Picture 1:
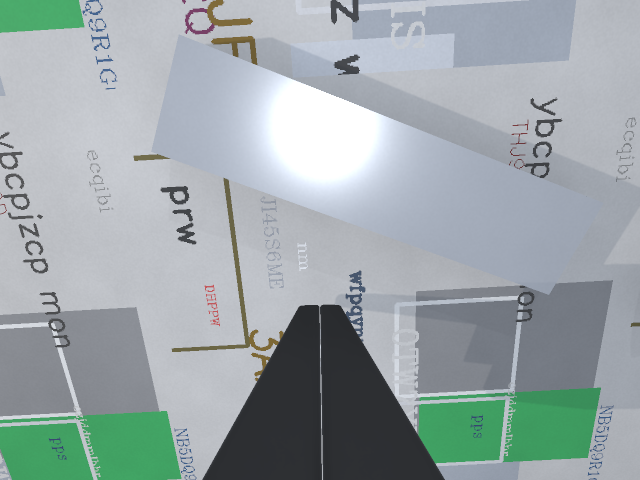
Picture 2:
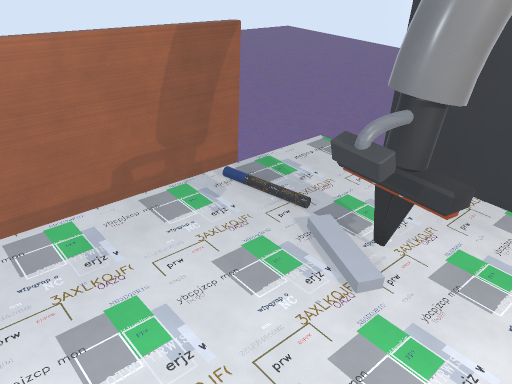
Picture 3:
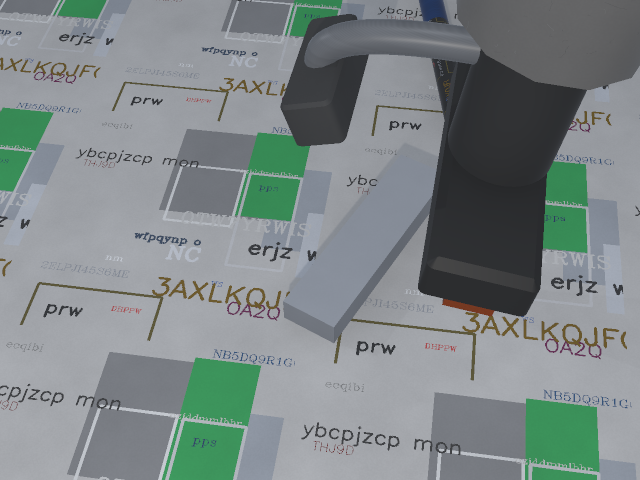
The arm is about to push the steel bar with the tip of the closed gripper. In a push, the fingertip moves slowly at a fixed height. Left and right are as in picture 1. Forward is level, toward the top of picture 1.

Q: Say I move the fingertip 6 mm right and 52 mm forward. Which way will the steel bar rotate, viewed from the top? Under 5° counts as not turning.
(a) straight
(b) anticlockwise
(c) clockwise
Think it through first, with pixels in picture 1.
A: The push goes from (319, 309) to (341, 145).
In picture 1, it goes mostly up.
The center of mass is at (378, 174).
The push's line passes left of the center of mass.
Pushing up, left of the center of mass, turns it clockwise.
Answer: c
